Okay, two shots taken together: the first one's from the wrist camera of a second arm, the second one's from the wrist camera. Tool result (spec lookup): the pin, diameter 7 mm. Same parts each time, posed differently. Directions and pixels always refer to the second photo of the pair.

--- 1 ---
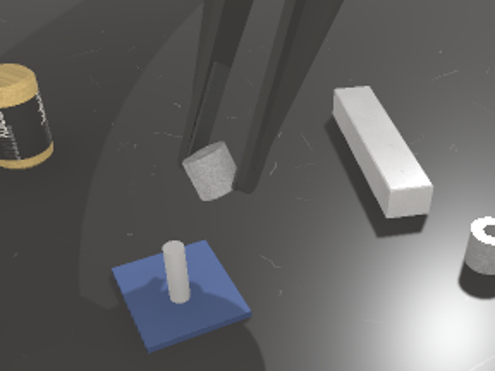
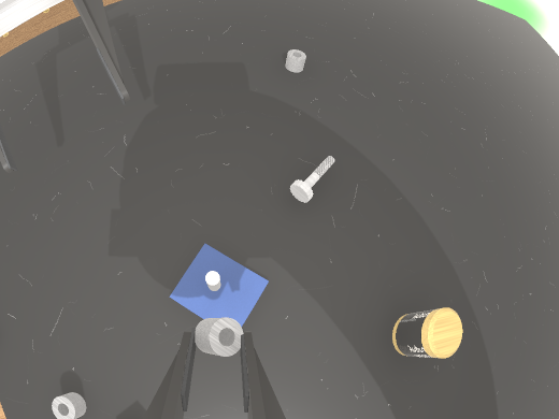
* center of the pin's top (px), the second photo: [212, 278]
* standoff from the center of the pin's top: 7 mm

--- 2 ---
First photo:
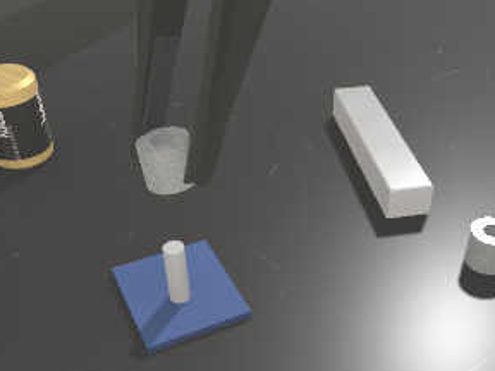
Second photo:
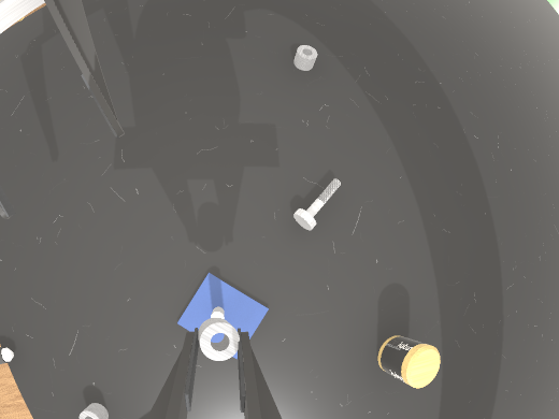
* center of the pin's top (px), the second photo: [217, 318]
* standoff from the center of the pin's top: 24 mm

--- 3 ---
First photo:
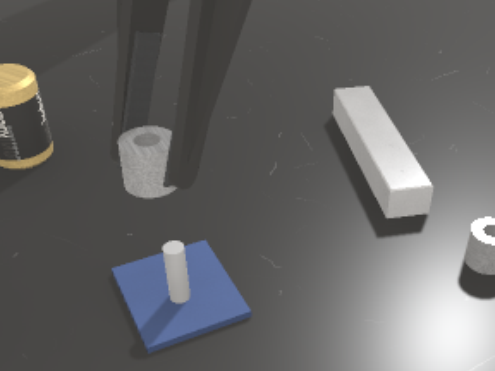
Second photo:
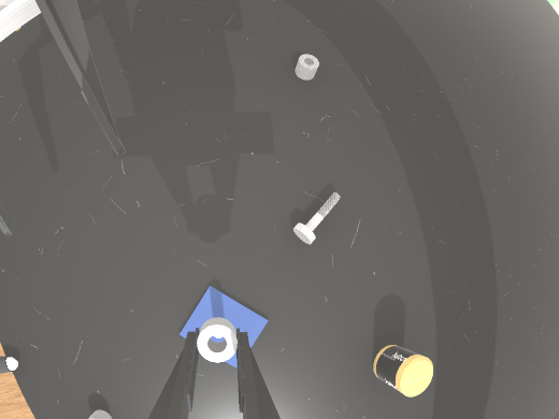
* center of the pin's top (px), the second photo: [218, 331]
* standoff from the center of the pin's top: 28 mm
